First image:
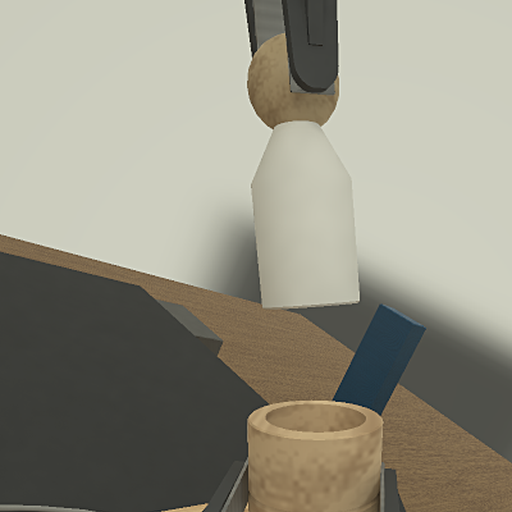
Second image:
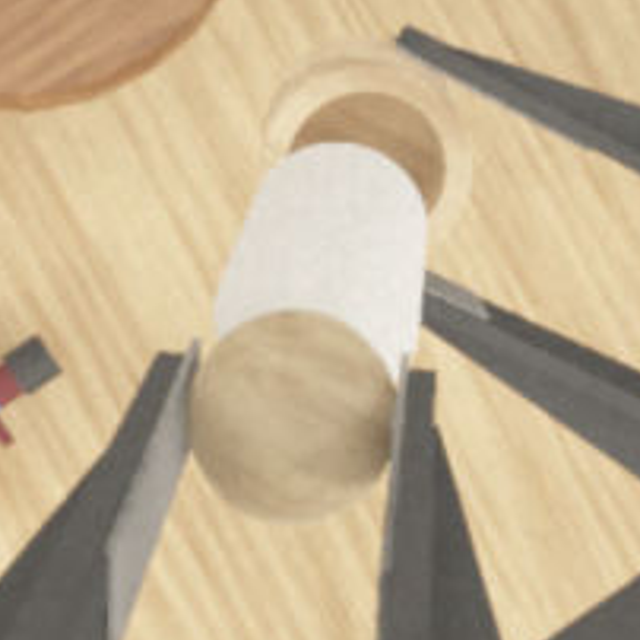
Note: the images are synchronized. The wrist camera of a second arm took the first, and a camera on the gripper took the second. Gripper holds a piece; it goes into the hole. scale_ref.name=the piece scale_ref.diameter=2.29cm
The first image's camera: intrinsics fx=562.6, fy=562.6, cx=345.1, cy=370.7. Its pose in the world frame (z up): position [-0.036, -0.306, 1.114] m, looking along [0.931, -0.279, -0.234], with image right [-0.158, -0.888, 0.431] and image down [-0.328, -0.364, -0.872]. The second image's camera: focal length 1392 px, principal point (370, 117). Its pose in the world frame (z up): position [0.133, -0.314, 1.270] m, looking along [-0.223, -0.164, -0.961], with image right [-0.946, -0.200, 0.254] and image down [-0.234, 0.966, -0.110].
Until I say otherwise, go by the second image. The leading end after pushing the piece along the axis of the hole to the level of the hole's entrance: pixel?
(337, 169)

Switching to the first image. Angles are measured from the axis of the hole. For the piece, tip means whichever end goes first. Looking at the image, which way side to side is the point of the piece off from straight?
Right

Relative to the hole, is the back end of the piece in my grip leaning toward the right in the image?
No

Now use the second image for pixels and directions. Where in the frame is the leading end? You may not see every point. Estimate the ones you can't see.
(338, 224)

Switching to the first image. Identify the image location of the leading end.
(311, 306)

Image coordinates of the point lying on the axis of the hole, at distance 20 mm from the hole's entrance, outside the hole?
(317, 333)

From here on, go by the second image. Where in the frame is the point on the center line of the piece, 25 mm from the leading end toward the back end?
(318, 308)

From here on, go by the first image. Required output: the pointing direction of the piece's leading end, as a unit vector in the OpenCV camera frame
[0.07, 0.99, 0.14]

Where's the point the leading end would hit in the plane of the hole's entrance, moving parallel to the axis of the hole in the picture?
(309, 412)

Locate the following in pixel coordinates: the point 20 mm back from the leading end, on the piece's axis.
(304, 218)

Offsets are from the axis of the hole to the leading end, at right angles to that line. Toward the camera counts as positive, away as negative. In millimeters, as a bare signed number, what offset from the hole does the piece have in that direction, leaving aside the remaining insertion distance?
-4.0

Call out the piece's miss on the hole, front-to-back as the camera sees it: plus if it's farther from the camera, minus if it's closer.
+4.0 mm

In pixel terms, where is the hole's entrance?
(315, 416)

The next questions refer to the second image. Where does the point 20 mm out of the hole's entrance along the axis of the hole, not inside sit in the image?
(370, 211)

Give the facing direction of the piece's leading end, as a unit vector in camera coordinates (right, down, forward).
[0.07, -0.30, 0.95]

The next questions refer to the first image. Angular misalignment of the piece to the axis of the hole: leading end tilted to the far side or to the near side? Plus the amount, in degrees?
4 degrees to the near side

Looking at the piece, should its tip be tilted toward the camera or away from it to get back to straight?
away

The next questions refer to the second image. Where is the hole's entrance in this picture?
(366, 170)
